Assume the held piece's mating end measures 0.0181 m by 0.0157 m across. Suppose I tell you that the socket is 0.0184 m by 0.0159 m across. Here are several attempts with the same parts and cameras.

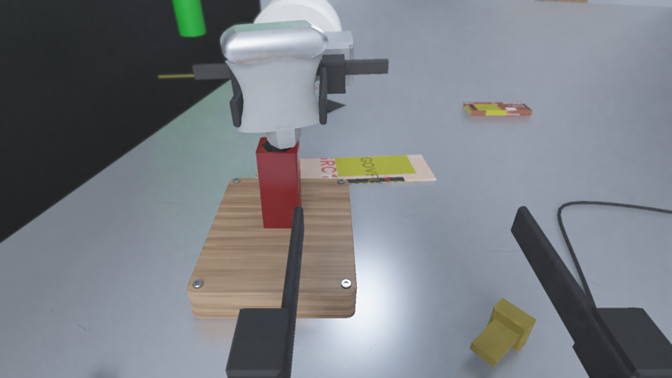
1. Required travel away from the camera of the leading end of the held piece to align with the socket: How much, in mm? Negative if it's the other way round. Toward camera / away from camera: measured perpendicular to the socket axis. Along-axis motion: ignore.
+0.6
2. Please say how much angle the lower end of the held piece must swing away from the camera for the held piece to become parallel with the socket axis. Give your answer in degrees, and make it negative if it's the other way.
+0.5
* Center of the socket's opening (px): [278, 145]
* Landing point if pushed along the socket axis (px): [285, 145]

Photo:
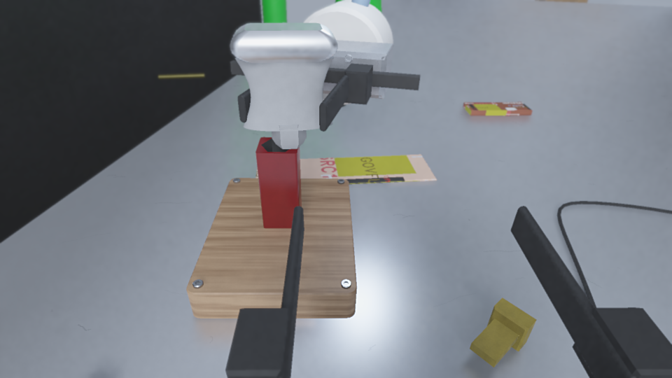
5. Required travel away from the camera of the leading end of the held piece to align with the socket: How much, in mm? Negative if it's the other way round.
+0.9
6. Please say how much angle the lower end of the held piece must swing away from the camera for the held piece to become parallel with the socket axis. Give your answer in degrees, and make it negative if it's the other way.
0.0
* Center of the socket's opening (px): [278, 145]
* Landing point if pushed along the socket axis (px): [289, 145]

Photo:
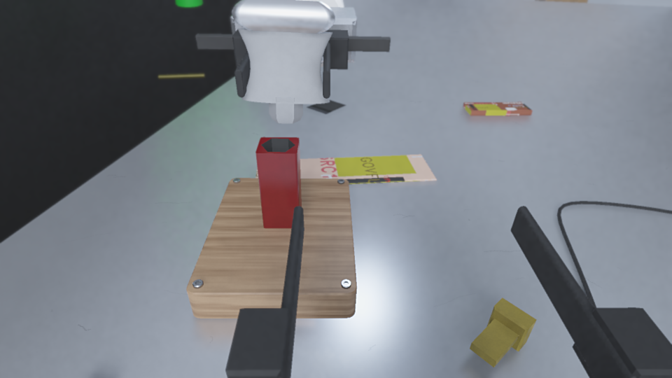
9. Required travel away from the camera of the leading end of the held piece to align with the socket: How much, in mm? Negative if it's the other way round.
-8.2
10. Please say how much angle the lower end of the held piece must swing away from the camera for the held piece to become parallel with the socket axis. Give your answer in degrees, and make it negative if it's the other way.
+7.0
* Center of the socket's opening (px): [278, 145]
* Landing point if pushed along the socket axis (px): [287, 137]

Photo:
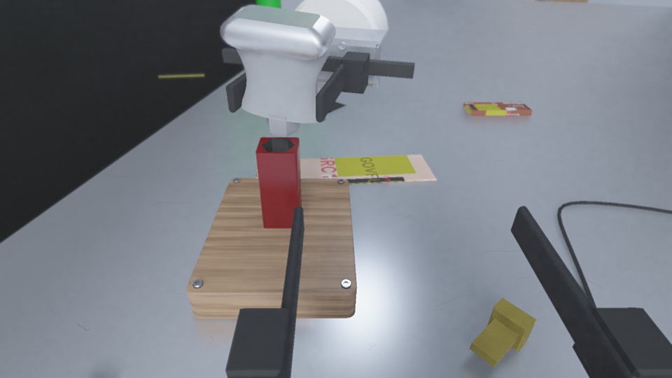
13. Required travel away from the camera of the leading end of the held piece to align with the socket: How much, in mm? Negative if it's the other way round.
-3.3
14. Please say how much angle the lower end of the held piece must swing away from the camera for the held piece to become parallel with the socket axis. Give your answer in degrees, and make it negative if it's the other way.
-10.2
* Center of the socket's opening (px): [278, 145]
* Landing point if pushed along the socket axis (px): [284, 141]

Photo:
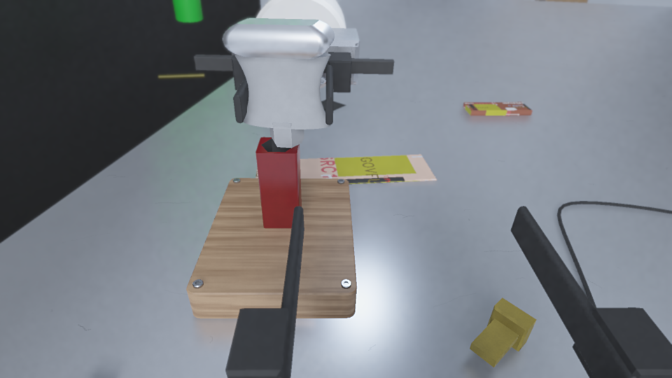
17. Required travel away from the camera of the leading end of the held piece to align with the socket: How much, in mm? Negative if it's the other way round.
+4.1
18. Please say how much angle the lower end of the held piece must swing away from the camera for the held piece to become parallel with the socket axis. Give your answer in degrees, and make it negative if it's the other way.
+1.8
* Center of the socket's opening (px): [278, 145]
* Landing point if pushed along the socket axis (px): [287, 148]

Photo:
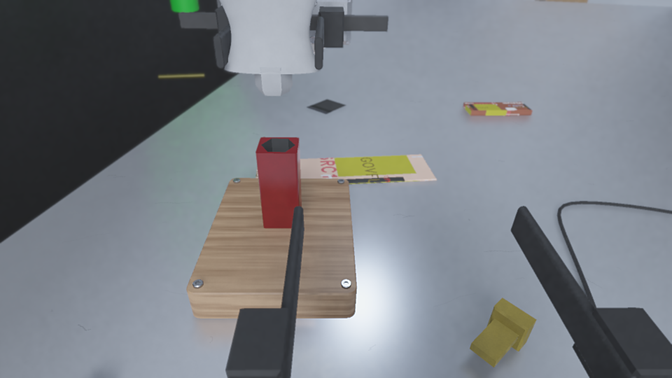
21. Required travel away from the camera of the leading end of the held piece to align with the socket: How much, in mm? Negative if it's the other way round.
0.0
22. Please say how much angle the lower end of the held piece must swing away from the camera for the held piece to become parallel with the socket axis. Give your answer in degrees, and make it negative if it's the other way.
0.0
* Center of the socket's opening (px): [278, 145]
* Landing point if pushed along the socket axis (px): [278, 145]

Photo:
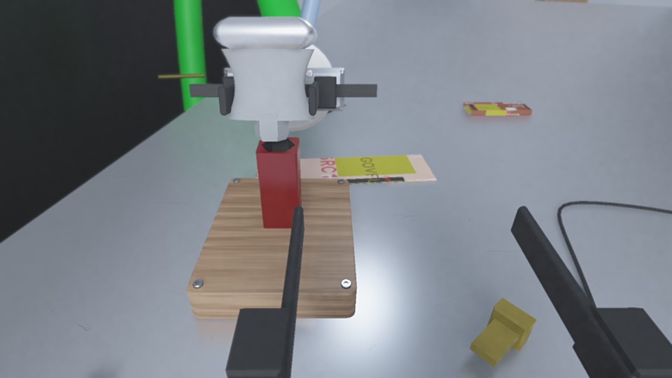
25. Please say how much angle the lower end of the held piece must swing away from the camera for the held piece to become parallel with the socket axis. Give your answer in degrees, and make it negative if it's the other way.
+15.2
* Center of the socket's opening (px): [278, 145]
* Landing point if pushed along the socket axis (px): [272, 145]
